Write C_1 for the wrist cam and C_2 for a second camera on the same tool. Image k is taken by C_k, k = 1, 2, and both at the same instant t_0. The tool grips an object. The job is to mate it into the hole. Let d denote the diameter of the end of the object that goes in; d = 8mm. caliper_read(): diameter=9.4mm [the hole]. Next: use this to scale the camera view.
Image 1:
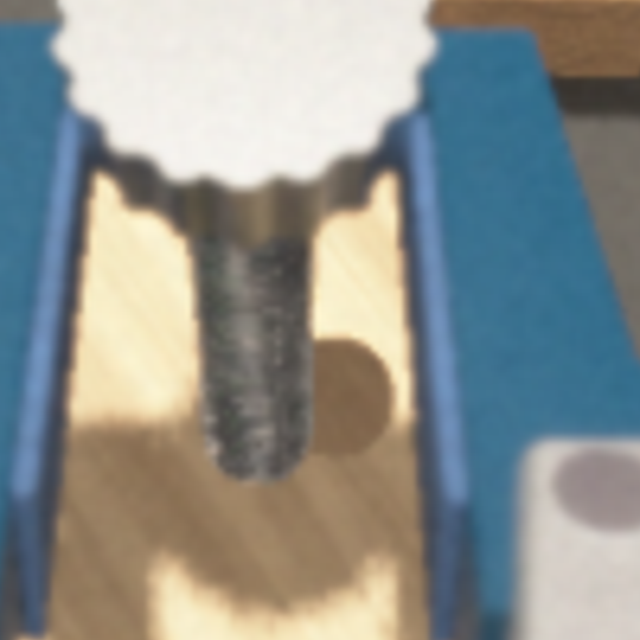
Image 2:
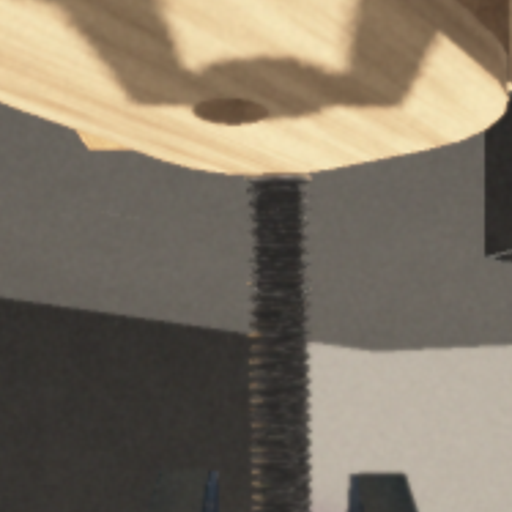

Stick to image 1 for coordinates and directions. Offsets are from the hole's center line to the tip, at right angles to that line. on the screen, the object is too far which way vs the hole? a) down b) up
a
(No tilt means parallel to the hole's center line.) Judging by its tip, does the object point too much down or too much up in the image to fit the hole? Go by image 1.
down
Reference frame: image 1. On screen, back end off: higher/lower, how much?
Higher, 12°
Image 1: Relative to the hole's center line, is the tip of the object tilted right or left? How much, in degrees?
Right, 1 degree
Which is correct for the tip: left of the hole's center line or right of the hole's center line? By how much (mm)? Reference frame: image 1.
Left, 5.9 mm
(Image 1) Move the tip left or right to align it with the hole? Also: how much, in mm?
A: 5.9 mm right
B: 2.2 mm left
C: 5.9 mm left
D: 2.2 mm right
A
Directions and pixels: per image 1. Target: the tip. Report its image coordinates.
(257, 435)
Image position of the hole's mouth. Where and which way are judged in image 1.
(335, 394)
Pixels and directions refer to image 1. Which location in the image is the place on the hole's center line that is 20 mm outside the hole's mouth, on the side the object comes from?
(344, 332)
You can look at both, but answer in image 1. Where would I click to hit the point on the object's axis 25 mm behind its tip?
(252, 276)
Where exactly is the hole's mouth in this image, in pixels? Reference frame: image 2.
(230, 112)
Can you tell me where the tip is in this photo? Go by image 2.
(277, 175)
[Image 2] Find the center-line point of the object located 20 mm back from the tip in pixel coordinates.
(279, 344)
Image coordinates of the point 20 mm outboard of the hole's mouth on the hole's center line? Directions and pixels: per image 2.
(230, 275)
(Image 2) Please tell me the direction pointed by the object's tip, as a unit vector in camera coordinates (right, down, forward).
[-0.01, -0.98, -0.22]
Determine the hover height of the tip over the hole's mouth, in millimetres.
9.1 mm
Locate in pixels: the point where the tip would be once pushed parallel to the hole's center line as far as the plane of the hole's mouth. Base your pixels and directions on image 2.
(278, 97)
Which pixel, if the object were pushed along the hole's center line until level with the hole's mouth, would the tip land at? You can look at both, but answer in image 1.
(258, 459)
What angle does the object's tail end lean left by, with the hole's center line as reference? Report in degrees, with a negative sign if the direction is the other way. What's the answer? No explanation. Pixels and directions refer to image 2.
-1
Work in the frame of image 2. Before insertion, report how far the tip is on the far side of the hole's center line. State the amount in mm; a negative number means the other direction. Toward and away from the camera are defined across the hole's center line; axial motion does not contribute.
-5.2
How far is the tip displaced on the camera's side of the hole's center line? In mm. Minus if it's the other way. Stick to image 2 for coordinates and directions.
5.2
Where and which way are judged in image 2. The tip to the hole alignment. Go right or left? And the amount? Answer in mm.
Left, 5.7 mm
